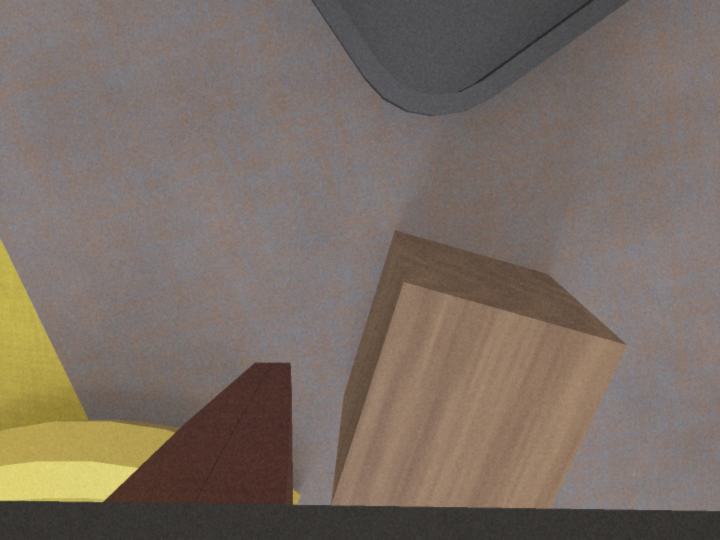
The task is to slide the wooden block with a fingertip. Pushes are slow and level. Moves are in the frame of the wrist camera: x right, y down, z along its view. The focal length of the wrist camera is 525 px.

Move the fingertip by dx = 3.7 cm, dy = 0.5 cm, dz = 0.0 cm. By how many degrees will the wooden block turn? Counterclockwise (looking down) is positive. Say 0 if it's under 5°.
0

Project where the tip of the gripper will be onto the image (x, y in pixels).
(396, 387)

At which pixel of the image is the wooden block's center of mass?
(453, 375)

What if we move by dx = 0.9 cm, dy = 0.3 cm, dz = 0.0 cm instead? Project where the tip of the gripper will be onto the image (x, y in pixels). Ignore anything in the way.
(304, 382)

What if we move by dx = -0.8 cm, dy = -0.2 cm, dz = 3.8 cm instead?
(268, 347)

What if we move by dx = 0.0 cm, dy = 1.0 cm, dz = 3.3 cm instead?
(289, 381)

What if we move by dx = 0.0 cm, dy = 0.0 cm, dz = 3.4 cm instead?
(289, 354)

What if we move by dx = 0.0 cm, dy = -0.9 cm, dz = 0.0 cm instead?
(274, 341)
